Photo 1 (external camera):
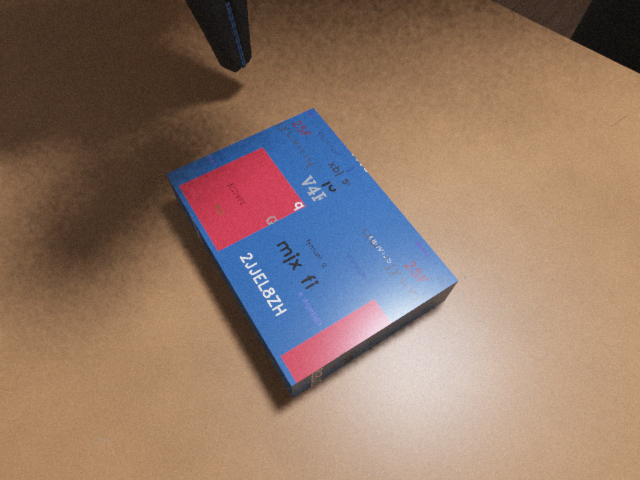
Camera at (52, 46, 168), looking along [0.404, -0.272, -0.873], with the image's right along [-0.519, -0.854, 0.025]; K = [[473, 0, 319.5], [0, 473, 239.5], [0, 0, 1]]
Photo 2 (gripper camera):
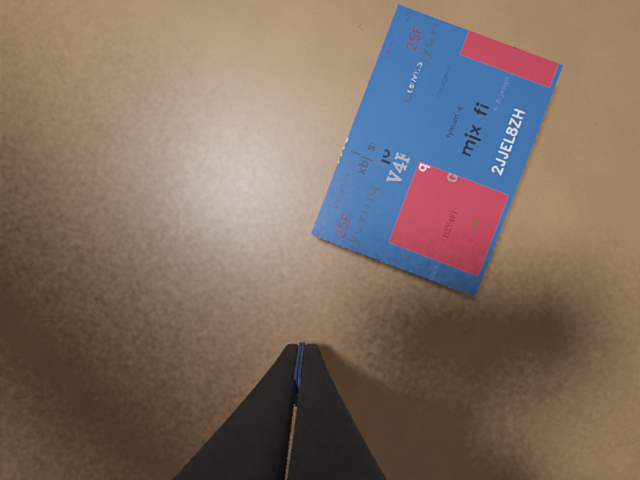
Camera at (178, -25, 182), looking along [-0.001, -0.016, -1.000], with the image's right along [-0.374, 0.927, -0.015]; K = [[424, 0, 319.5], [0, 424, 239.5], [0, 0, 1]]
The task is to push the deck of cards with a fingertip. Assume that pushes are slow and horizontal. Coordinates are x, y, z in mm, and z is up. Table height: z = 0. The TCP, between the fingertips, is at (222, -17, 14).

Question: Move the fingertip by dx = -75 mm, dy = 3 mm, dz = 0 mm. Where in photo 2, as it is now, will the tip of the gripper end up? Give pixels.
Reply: (380, 181)

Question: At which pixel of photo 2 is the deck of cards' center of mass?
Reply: (430, 155)

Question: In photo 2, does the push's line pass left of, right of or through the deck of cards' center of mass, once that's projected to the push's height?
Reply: Left of it

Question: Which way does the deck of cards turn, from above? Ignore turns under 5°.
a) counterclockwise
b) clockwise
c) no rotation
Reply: b

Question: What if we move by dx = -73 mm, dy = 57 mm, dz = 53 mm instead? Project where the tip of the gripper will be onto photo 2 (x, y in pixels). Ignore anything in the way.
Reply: (591, 234)
